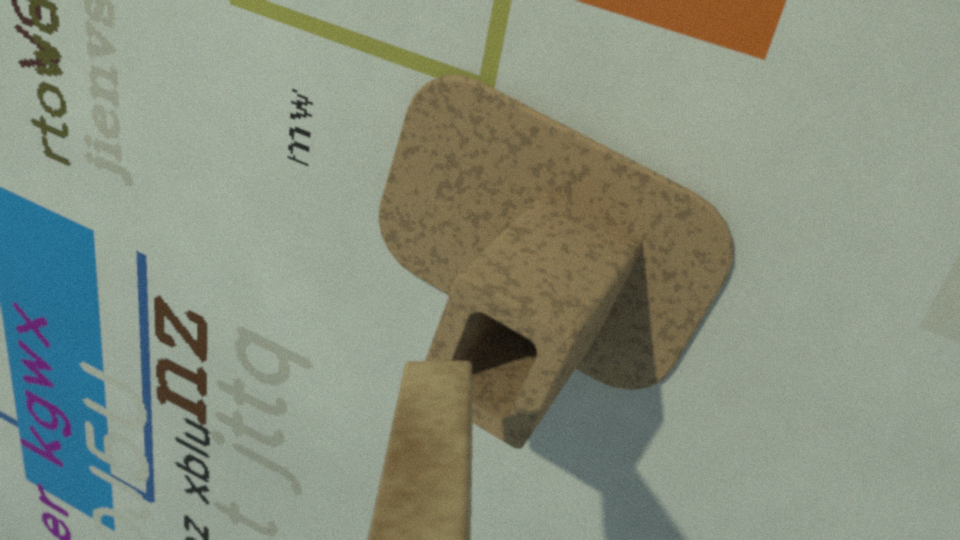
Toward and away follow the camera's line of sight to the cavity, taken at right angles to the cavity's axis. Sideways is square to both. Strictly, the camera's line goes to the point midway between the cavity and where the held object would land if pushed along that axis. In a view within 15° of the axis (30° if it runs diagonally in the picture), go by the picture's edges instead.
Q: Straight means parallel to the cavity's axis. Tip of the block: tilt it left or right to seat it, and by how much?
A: Right by 14.2°
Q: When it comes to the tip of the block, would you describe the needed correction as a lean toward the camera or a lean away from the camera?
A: Toward
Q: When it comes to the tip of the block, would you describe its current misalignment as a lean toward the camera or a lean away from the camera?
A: Away
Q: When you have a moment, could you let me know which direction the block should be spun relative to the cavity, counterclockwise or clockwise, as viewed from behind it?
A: Clockwise
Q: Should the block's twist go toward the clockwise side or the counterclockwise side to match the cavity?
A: clockwise
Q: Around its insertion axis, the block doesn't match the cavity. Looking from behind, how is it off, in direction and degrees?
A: Counter-clockwise by 22.0°
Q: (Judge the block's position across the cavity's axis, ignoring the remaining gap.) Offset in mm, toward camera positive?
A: 7.9 mm
